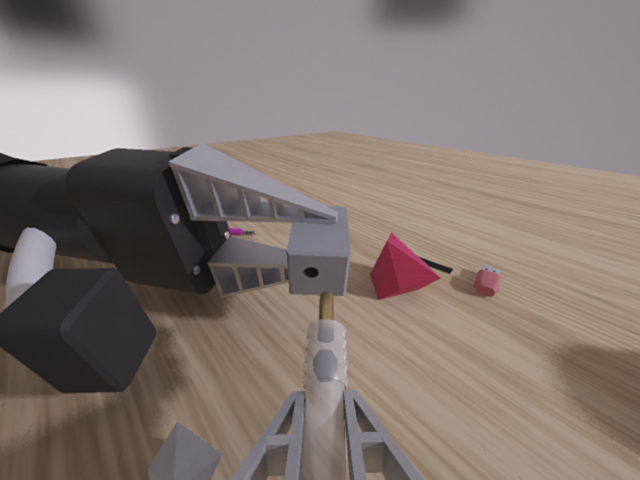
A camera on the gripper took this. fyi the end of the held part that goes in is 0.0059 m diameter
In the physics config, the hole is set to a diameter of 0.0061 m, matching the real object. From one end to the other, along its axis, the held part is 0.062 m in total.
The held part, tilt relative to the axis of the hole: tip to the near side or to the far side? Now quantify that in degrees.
0 deg
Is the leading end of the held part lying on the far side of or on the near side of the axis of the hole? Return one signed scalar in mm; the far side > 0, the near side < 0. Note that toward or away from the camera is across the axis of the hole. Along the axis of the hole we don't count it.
1.6
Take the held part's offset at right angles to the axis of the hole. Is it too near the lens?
No
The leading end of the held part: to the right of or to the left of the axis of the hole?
right
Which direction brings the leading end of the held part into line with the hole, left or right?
left
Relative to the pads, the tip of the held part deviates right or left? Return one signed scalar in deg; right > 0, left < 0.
2
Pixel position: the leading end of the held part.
(326, 296)
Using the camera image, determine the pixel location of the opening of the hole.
(311, 272)
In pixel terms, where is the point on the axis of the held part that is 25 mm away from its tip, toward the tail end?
(325, 353)
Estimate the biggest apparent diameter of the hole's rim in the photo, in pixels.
14
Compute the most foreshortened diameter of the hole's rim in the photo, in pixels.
10
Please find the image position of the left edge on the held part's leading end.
(319, 295)
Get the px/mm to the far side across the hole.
1.6
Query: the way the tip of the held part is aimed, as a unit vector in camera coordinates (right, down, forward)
[0.01, -0.61, 0.79]
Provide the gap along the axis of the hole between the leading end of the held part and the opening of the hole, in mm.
11.6
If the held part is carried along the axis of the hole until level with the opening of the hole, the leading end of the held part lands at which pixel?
(326, 275)
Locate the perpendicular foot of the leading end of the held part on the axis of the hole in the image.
(309, 292)
